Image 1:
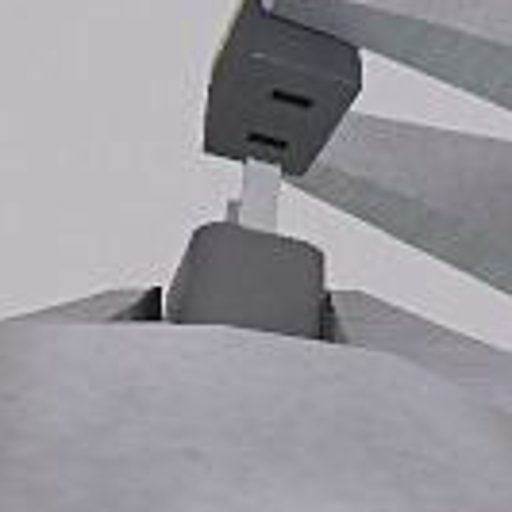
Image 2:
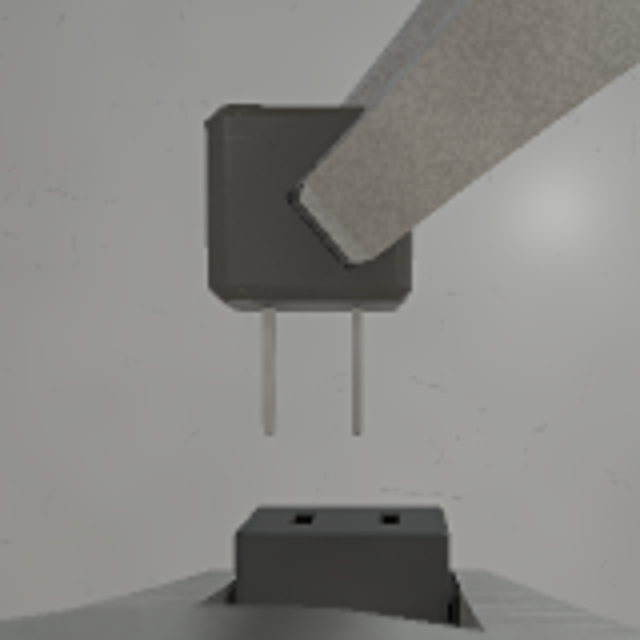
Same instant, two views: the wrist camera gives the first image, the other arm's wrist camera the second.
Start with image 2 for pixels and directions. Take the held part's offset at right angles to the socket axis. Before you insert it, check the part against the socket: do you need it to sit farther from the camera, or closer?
Closer
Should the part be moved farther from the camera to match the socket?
No
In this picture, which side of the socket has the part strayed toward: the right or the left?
It has strayed toward the left.
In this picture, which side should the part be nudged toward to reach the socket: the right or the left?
It should be nudged toward the right.
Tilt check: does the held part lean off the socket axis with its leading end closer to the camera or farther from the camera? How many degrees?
3 deg closer
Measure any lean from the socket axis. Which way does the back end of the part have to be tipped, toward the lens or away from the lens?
Toward the lens
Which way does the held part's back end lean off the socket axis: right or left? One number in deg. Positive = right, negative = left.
0
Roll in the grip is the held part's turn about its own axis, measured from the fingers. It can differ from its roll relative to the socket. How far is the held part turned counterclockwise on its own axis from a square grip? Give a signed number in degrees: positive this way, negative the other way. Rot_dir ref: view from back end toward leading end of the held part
-18
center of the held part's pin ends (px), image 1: (253, 184)
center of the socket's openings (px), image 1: (278, 121)
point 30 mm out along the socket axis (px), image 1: (274, 257)
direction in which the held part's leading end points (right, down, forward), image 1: [0.05, -0.79, 0.60]
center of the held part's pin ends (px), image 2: (313, 434)
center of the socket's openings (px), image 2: (346, 518)
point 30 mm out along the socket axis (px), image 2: (344, 309)
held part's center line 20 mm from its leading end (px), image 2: (312, 296)
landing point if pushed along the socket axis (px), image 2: (314, 514)
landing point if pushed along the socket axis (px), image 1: (256, 133)
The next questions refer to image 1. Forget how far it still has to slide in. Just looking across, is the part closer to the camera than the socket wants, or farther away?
farther away
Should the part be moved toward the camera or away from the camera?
toward the camera
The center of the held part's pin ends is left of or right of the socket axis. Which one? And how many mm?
4.2 mm left
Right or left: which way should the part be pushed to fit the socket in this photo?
It should be pushed to the right.
